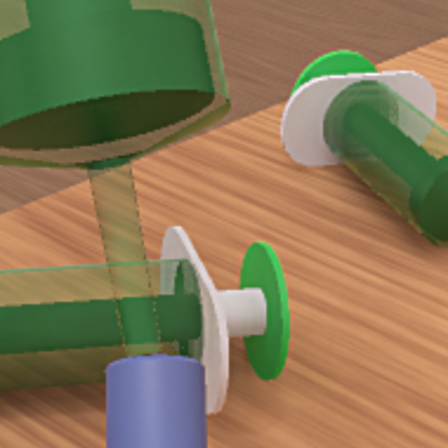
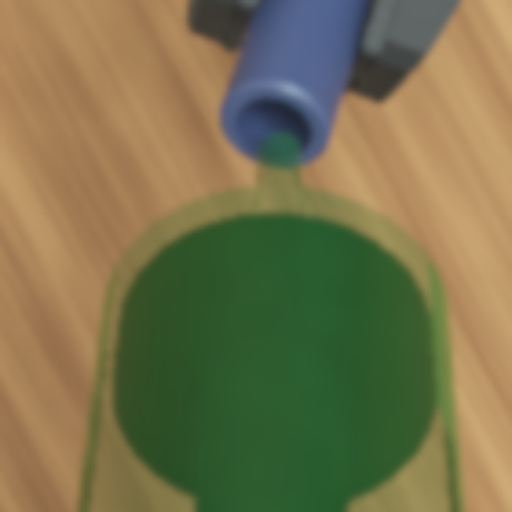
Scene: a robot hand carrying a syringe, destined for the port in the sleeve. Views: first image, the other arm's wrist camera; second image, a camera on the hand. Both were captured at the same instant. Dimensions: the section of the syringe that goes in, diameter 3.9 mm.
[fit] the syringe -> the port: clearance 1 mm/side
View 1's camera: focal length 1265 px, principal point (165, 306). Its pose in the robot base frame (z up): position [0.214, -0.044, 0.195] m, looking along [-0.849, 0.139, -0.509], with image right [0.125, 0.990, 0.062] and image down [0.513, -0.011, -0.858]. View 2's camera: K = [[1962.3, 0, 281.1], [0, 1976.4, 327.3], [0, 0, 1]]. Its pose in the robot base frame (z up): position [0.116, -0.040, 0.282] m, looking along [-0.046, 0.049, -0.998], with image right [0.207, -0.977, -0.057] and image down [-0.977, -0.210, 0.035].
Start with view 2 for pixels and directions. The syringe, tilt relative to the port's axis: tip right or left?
Left

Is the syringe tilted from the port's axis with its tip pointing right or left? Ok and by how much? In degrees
Left, 9.3 degrees

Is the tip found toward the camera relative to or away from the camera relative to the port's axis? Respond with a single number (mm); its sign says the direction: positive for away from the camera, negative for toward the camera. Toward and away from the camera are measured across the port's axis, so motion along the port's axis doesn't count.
1

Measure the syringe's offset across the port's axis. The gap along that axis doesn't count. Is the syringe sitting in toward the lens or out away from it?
out

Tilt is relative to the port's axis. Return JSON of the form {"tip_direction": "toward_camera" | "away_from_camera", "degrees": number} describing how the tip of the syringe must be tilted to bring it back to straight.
{"tip_direction": "toward_camera", "degrees": 9.5}

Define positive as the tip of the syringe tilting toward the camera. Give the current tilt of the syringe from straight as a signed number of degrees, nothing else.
-9.5
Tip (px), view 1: (144, 354)
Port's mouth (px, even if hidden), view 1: (155, 365)
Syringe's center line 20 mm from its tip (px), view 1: (103, 134)
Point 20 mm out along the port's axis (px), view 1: (149, 150)
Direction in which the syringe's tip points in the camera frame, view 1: [0.19, 0.98, -0.09]
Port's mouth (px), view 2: (273, 129)
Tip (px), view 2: (279, 149)
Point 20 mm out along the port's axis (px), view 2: (211, 321)
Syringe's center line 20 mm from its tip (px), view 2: (275, 323)
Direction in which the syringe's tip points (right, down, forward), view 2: [0.01, -0.65, 0.76]
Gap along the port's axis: 1 mm
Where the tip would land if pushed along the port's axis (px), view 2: (282, 139)
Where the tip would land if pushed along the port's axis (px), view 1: (144, 367)
